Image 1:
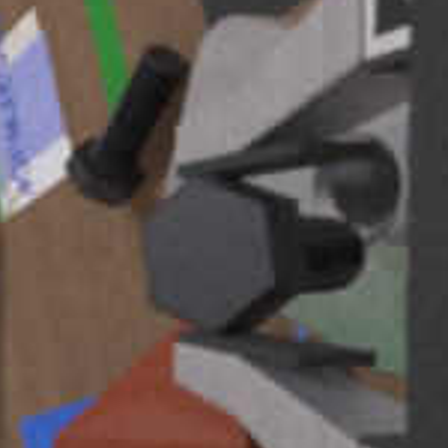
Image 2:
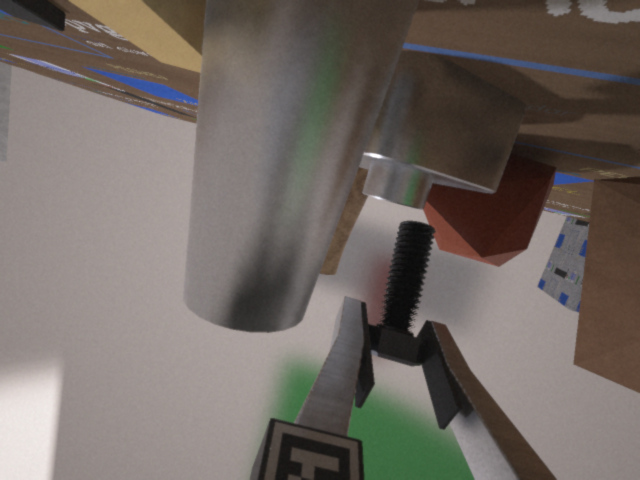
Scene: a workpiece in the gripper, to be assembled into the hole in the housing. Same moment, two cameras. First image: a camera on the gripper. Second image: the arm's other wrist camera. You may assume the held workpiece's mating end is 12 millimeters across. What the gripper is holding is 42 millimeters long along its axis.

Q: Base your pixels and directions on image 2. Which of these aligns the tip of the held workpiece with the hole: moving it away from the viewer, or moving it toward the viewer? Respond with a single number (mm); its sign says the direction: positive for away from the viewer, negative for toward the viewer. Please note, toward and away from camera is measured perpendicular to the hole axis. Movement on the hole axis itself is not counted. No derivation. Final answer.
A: -3.4
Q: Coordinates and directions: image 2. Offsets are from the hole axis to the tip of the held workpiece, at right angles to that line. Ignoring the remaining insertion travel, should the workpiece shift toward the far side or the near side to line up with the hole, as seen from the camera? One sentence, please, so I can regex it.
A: It should shift toward the near side.
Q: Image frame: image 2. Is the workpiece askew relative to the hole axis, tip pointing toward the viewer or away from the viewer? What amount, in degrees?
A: away, 22.5 degrees
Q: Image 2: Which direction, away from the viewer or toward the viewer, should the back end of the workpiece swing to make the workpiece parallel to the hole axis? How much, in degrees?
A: away, 22.5 degrees
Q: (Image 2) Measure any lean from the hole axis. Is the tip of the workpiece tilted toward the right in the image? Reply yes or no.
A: no
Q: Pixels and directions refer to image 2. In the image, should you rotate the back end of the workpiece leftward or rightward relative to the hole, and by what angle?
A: Leftward, 4.3°
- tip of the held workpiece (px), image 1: [328, 254]
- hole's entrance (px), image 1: [355, 186]
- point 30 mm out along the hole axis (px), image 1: [207, 189]
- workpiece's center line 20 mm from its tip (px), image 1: [277, 254]
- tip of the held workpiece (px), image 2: [417, 226]
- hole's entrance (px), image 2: [392, 201]
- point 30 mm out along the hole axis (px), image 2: [366, 287]
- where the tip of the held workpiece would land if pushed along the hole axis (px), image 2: [422, 209]
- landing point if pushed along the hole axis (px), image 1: [355, 252]
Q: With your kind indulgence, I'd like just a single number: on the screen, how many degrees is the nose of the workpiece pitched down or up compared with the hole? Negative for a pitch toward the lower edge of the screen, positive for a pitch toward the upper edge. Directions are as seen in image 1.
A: -2.4°
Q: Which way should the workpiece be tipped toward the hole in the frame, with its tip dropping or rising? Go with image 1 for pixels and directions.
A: rising
